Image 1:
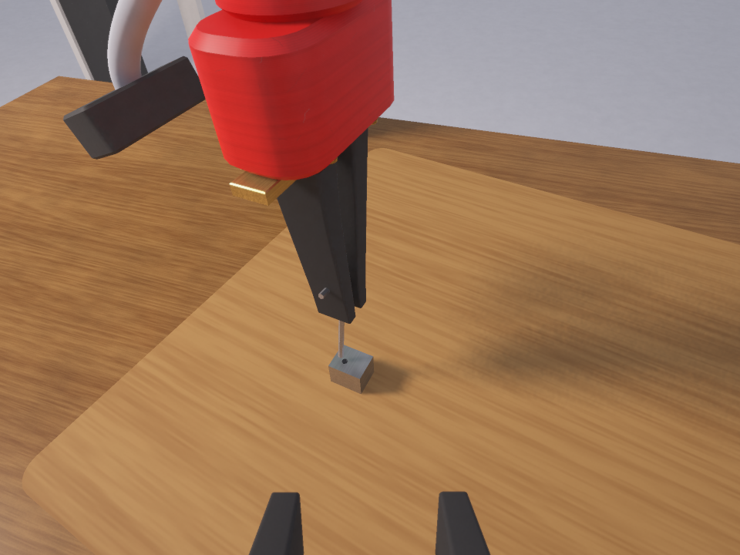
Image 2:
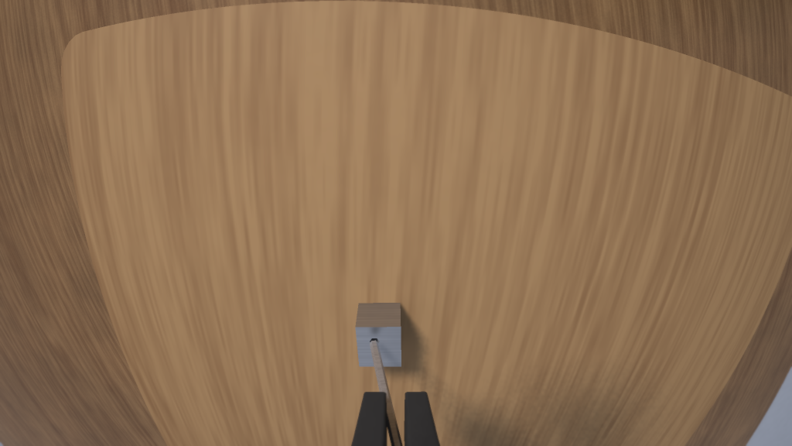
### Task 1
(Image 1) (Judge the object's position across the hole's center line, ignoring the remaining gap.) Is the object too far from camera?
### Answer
Yes
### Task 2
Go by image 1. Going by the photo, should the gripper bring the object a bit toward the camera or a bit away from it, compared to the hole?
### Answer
A bit toward the camera, 1.4 mm.
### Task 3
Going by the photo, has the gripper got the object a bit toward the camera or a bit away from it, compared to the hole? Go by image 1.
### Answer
A bit away from the camera, 1.4 mm.
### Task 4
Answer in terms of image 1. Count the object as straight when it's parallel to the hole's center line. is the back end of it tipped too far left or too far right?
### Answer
right
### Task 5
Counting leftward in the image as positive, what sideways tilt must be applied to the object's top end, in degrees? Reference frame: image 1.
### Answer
6°
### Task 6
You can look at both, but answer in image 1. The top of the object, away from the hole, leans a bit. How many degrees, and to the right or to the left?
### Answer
6° to the right
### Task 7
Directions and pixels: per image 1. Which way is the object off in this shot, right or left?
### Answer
It's off to the left.
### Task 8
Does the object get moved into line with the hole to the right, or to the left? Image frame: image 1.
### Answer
right
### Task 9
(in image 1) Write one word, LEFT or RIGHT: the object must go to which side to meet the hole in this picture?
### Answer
RIGHT
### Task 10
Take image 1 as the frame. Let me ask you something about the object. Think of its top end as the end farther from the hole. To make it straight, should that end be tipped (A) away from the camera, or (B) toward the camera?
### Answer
B
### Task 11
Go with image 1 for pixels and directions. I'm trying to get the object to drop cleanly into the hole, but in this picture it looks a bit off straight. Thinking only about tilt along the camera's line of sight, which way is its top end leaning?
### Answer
Away from the camera
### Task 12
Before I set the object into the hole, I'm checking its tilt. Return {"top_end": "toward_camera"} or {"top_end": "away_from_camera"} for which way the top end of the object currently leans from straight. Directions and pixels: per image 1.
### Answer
{"top_end": "away_from_camera"}
